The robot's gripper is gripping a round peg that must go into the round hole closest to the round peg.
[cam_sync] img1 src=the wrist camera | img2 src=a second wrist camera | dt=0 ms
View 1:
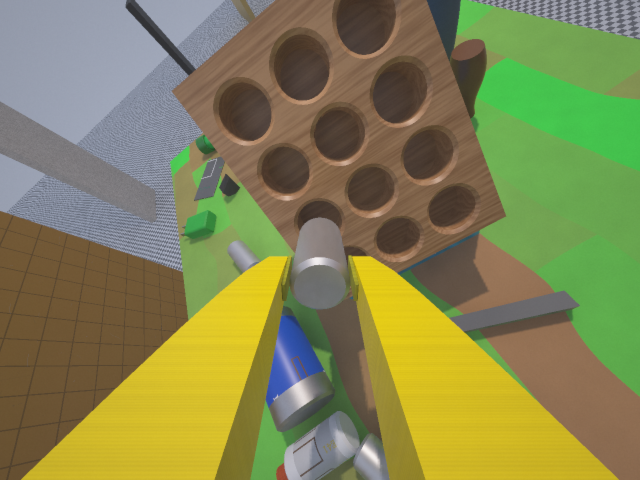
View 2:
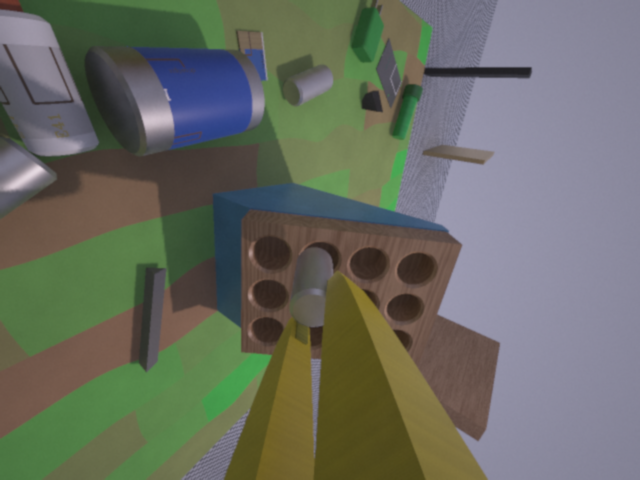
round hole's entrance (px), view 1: (319, 223)
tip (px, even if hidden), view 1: (319, 236)
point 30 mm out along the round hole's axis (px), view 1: (319, 244)
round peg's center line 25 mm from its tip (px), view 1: (319, 256)
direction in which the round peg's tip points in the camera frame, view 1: [0.00, -0.39, 0.92]
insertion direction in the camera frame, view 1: [0.00, -0.39, 0.92]
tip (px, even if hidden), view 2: (314, 262)
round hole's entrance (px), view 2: (320, 260)
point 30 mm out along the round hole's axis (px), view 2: (320, 283)
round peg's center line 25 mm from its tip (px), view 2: (313, 282)
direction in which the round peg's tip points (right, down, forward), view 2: [0.00, -0.40, 0.92]
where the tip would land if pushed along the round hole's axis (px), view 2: (314, 256)
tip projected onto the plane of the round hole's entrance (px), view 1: (319, 231)
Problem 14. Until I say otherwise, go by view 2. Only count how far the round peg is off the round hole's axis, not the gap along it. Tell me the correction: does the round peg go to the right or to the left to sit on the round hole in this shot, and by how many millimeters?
To the right, 3.8 millimeters
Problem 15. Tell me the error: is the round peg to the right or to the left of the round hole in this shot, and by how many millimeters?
To the left, 3.8 millimeters
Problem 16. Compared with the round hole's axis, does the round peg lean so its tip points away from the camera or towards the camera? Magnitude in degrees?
0.0 deg
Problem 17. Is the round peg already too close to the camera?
Yes
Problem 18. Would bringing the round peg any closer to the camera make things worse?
Yes
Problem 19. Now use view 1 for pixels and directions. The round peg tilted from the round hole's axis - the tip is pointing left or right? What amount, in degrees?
0.0 deg
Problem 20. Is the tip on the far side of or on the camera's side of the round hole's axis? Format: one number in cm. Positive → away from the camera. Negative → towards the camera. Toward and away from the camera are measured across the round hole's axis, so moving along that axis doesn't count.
0.48
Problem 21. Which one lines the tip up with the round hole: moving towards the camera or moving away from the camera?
towards
